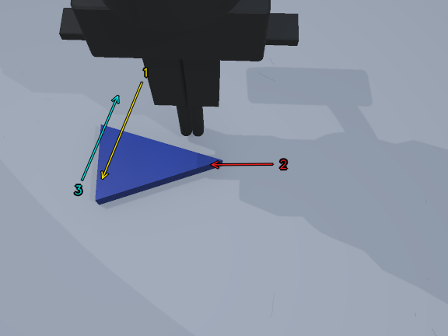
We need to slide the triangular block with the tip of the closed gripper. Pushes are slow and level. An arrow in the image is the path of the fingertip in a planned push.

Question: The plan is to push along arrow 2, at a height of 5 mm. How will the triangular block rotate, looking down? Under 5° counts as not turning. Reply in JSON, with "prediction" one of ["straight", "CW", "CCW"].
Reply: {"prediction": "straight"}
